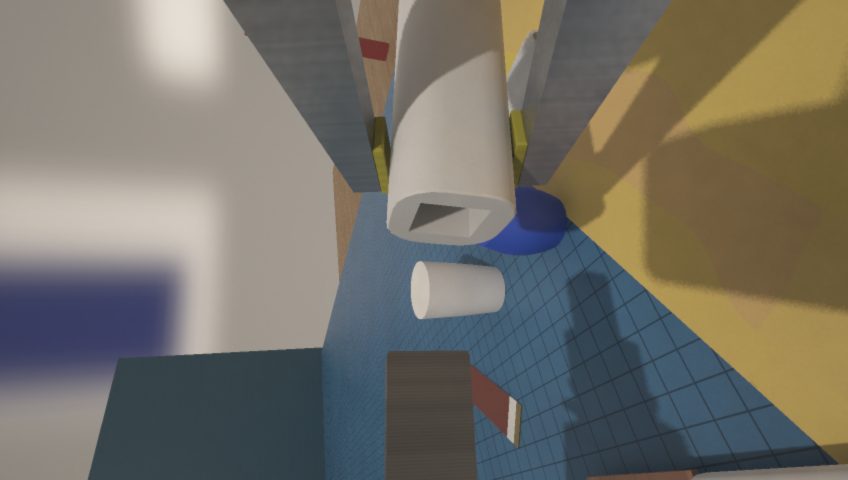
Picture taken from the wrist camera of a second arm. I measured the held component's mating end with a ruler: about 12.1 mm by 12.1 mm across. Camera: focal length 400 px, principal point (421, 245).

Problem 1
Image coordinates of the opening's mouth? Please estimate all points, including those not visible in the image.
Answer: (447, 221)

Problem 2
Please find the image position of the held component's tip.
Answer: (424, 354)

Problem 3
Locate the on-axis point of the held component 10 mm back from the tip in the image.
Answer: (425, 423)

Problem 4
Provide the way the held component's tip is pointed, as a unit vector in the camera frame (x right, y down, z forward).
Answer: [-0.02, -0.93, 0.36]

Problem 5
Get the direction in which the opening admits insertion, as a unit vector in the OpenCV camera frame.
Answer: [0.02, -0.93, 0.36]

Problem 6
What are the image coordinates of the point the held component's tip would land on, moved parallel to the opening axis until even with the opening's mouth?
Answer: (426, 203)

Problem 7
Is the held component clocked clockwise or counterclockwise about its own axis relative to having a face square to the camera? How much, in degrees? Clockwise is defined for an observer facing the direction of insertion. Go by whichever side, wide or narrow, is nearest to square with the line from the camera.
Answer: 6° clockwise

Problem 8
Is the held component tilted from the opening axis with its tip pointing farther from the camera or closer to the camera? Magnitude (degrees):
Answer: 0°

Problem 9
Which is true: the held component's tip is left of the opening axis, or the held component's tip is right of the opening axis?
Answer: left

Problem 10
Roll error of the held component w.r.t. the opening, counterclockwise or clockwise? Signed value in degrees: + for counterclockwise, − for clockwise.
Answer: 5

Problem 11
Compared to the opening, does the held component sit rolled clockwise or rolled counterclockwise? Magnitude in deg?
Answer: 5° counterclockwise

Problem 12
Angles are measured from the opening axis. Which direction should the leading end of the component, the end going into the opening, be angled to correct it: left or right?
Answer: right

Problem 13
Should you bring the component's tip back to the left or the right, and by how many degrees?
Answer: The right, 2°

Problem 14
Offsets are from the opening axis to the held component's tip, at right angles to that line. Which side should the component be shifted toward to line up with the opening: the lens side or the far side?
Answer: the far side

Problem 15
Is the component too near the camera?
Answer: Yes

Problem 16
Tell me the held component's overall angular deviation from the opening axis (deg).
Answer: 2
